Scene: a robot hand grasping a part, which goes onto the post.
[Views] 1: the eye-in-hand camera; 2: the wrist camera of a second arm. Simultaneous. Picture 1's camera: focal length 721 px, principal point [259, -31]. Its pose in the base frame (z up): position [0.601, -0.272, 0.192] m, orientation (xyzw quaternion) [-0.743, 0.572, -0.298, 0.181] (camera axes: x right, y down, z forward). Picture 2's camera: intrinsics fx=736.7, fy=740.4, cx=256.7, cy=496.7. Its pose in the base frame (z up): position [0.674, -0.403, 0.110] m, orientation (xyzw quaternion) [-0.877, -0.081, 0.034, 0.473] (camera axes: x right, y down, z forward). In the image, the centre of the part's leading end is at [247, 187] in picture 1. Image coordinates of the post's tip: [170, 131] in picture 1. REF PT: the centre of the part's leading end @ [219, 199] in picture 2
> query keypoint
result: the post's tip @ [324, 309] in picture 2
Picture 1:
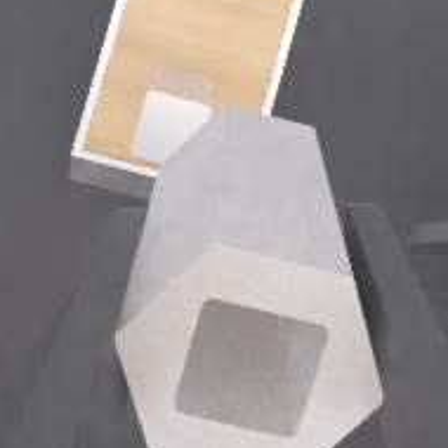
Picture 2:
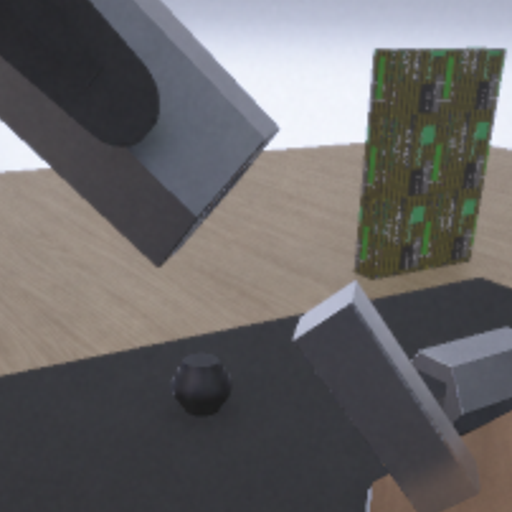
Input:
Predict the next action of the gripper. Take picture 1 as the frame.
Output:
Tilt the part's tail end 3.2 deg right and 10.0 deg up in the image, pivoting on its leading end. Shift the part 13 mm left and 4 mm up in the image. Then push it straight on.
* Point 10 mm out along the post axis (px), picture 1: [168, 142]
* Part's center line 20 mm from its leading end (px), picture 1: [249, 258]
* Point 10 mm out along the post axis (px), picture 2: [292, 263]
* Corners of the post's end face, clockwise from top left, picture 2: [300, 317], [356, 279], [352, 301], [291, 341]
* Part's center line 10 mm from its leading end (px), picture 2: [170, 149]
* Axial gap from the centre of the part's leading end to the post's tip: 26 mm
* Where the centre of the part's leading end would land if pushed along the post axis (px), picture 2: [317, 336]
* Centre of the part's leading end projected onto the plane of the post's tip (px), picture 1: [239, 149]

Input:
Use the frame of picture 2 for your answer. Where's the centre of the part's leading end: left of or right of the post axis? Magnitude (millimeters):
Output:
4 mm left

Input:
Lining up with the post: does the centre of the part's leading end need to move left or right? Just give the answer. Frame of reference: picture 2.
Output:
Right
